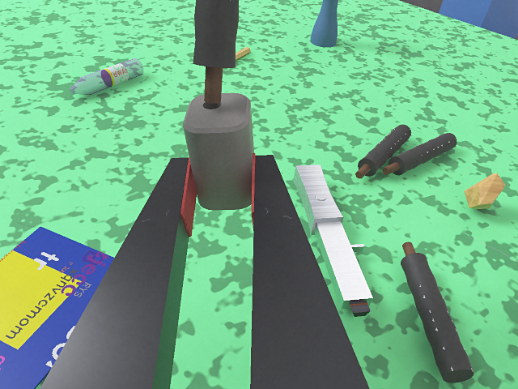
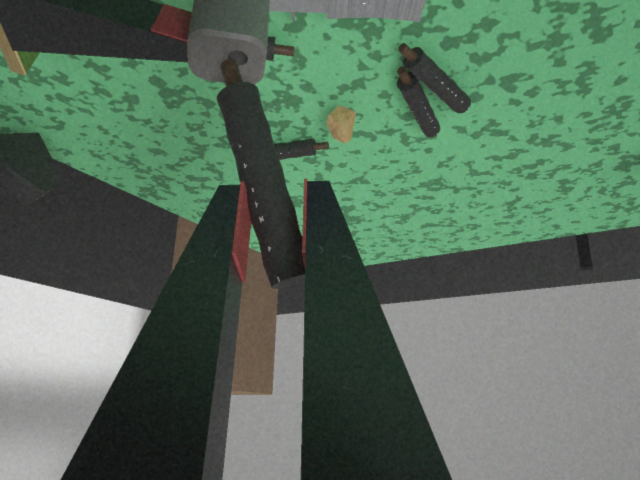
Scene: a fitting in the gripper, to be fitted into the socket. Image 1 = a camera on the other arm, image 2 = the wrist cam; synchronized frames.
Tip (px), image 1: (212, 101)
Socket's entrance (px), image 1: (212, 104)
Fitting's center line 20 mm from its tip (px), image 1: (216, 24)
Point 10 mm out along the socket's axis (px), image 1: (207, 71)
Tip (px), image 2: (228, 64)
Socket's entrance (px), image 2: (237, 58)
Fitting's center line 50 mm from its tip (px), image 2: (278, 232)
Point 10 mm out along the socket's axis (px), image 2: (235, 85)
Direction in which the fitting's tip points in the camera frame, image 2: [-0.29, -0.93, 0.23]
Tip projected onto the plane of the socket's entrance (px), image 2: (229, 58)
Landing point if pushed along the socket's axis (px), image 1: (213, 108)
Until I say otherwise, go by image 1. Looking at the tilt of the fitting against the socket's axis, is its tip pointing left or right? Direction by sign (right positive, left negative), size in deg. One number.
-11
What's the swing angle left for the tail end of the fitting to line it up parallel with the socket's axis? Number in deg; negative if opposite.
11
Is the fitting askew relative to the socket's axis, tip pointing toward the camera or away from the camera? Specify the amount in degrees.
Toward, 17°
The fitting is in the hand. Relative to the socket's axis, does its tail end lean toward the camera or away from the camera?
Away
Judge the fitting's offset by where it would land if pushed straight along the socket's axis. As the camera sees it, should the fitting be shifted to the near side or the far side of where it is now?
the far side
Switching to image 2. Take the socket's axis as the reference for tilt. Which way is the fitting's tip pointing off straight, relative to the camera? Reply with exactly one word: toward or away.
toward
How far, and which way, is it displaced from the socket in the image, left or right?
2.3 mm left
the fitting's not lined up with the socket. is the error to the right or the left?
to the left
